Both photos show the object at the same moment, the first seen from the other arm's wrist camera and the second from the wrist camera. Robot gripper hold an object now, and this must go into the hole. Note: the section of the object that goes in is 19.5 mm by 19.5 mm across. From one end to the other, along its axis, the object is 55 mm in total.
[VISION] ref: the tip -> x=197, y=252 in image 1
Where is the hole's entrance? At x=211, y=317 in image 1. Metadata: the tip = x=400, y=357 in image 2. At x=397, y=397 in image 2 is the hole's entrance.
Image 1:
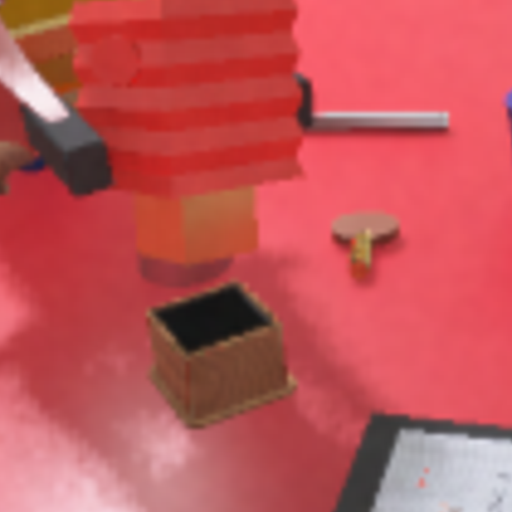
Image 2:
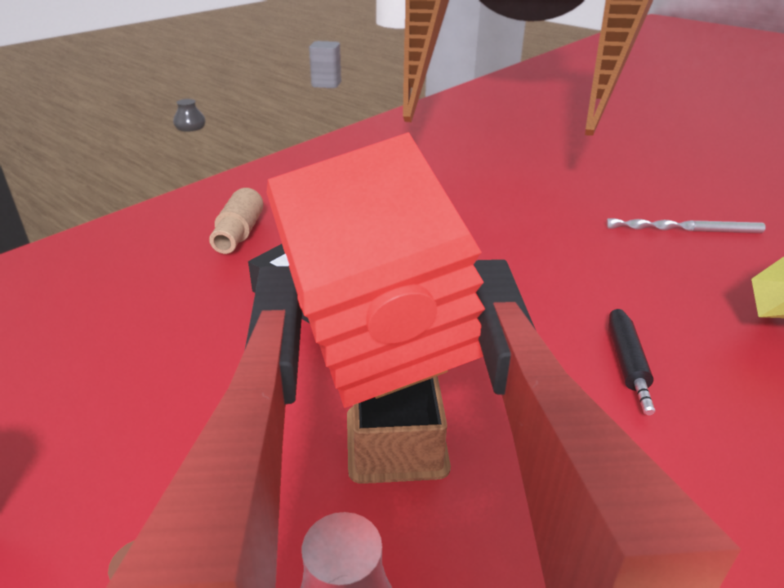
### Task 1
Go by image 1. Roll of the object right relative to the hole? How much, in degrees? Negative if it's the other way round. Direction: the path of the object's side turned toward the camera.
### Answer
13
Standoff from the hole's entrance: 16.3 mm
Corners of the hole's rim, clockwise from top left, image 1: x=154, y=311, x=233, y=284, x=271, y=323, x=188, y=352
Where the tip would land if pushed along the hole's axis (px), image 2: x=399, y=401
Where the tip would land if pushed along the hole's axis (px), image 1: x=207, y=314
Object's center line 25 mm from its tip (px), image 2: x=385, y=298
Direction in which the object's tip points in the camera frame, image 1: [0.06, 0.95, 0.31]
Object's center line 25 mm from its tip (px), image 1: x=190, y=139
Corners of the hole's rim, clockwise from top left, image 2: x=359, y=373, x=429, y=370, x=438, y=422, x=362, y=426

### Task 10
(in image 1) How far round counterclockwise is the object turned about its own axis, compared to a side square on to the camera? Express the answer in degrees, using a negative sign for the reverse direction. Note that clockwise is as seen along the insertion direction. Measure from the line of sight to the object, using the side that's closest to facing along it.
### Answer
34

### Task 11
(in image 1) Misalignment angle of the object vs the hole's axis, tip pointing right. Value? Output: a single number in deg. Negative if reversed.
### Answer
-5

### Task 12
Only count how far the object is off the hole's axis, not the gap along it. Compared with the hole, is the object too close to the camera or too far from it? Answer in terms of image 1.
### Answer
Too far

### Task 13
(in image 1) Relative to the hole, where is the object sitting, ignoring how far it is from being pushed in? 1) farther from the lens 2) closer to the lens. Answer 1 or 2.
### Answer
1

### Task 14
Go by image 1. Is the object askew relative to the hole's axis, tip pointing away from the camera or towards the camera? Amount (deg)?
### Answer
18° towards

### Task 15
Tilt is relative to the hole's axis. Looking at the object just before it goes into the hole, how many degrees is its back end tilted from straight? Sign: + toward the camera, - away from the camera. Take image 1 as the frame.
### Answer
-18°

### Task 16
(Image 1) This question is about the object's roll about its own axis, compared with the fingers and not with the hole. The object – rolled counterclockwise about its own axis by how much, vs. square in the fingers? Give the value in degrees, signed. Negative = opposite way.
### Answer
15

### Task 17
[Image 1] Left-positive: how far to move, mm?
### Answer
-0.9 mm
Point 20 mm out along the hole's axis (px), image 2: x=398, y=342
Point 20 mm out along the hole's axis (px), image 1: x=200, y=241

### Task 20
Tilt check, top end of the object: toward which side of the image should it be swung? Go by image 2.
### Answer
Right

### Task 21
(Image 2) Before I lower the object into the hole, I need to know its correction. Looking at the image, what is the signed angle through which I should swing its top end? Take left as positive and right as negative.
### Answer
-9°
